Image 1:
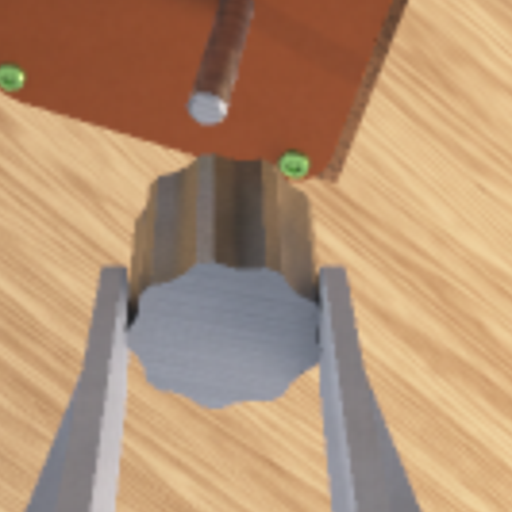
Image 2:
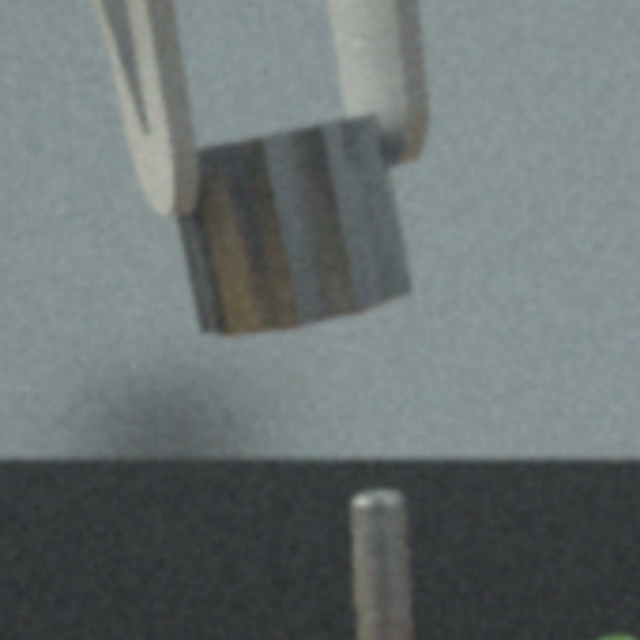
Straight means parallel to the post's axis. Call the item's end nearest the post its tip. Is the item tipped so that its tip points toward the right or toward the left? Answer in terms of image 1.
Its tip points toward the left.
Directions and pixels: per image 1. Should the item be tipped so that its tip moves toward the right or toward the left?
Its tip should move toward the right.
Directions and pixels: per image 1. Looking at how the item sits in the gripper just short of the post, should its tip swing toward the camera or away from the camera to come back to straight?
Its tip should swing 4° toward the camera.
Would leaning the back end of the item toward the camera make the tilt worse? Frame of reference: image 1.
Yes
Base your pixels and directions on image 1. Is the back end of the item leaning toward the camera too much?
Yes
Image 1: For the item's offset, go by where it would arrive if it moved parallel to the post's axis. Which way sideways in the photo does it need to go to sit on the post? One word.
left
